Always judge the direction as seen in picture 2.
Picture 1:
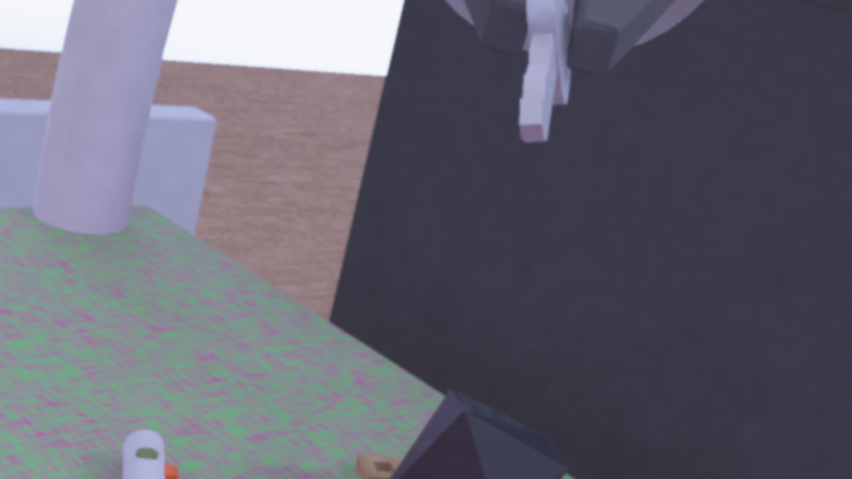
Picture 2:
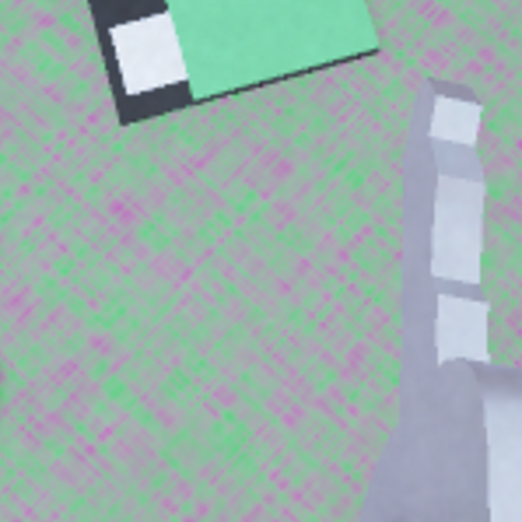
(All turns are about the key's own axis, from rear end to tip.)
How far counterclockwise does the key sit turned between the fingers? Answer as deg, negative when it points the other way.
-19.1
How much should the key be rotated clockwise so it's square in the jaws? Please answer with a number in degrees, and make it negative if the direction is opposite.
-19.1
